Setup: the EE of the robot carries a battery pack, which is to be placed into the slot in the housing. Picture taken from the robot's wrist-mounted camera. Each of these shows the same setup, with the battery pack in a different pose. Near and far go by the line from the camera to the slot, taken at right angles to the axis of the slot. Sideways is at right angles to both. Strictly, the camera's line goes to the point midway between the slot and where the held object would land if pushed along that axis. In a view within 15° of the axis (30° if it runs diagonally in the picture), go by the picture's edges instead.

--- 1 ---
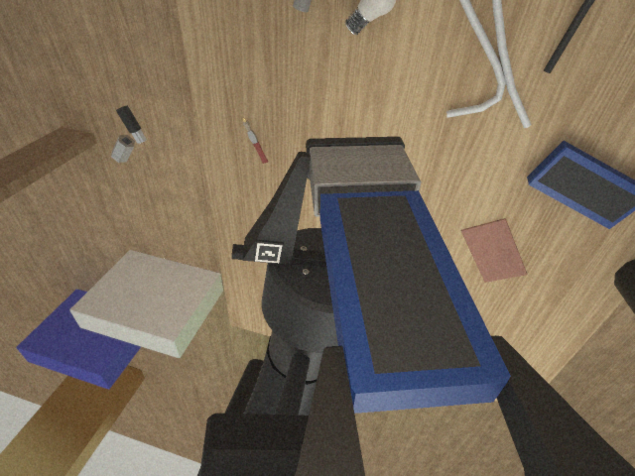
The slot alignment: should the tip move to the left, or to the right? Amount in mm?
0 mm
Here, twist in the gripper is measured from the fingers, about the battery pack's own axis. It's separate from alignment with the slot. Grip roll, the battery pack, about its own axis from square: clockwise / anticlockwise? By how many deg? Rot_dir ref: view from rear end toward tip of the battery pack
0 degrees
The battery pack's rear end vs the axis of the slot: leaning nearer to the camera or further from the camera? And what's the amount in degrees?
0 degrees
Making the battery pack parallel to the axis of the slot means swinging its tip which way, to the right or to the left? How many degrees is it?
0 degrees
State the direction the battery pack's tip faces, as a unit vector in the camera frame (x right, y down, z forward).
[-0.09, -0.66, 0.74]
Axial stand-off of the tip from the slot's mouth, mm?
4 mm

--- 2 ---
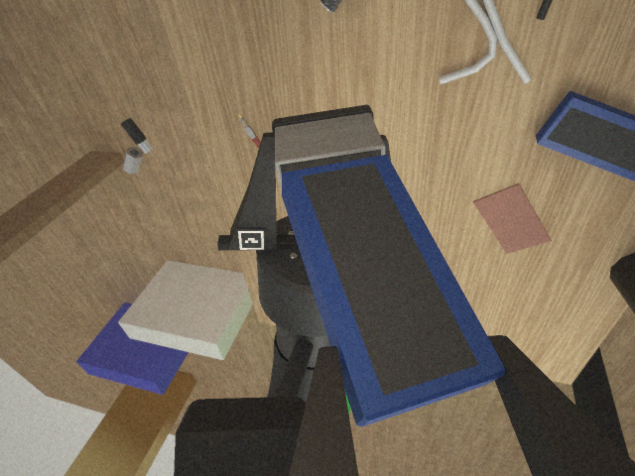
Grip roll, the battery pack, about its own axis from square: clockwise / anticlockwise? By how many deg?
Clockwise, 2 degrees
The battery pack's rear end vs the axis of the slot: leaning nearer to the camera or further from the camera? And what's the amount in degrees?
Further, 18 degrees
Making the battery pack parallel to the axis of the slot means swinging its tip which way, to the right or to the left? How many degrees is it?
Right, 9 degrees
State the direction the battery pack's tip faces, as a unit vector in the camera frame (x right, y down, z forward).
[-0.29, -0.81, 0.51]
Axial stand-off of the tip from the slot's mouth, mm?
14 mm

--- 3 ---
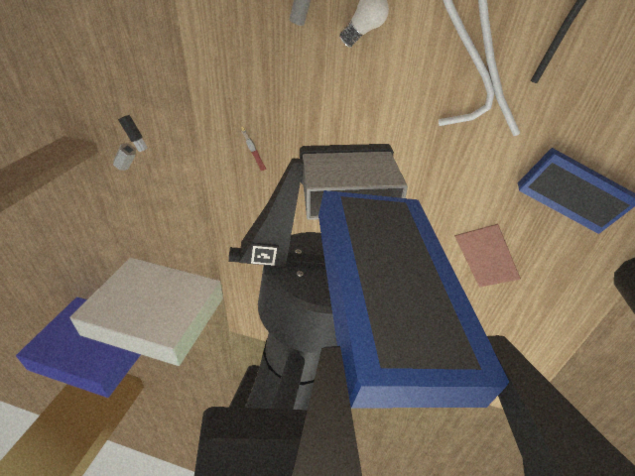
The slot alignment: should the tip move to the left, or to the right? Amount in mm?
Left, 5 mm
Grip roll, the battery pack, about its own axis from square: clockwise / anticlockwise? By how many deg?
Clockwise, 9 degrees
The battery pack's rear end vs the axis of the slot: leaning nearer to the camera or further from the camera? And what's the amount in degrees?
0 degrees
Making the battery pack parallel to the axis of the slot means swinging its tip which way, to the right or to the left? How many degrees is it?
0 degrees
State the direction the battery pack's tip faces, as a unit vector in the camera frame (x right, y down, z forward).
[-0.09, -0.65, 0.76]
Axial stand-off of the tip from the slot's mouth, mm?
11 mm

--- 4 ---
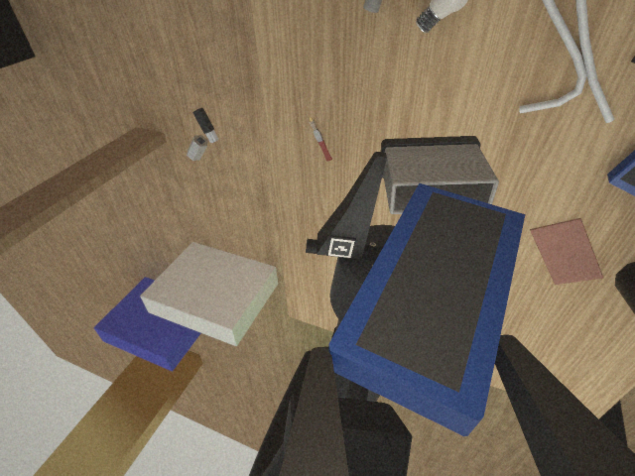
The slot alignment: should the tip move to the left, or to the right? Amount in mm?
Left, 8 mm
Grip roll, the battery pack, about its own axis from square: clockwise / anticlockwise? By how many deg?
0 degrees
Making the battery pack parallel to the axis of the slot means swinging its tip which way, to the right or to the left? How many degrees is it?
Left, 24 degrees
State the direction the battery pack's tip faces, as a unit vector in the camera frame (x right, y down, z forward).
[0.46, -0.62, 0.63]
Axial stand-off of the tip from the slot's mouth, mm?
17 mm

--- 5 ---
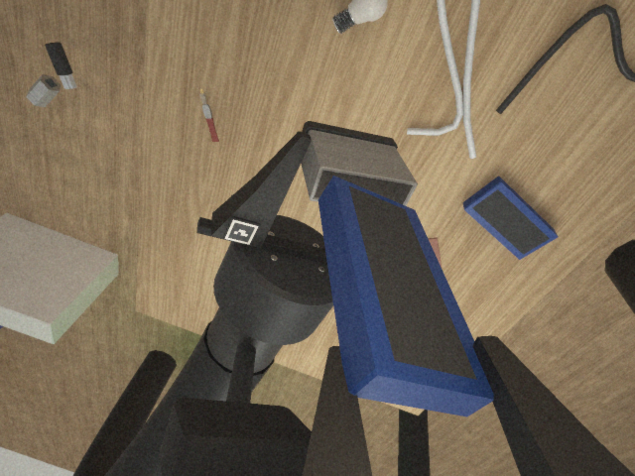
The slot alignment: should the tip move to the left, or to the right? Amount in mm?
Right, 1 mm
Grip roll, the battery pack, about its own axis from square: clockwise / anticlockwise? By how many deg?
Clockwise, 27 degrees
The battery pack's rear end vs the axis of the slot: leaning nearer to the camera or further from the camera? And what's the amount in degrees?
Nearer, 3 degrees
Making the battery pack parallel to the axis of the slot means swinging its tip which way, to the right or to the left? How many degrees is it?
Left, 4 degrees
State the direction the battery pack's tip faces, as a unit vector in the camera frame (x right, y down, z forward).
[-0.09, -0.66, 0.74]
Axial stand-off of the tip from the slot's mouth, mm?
6 mm
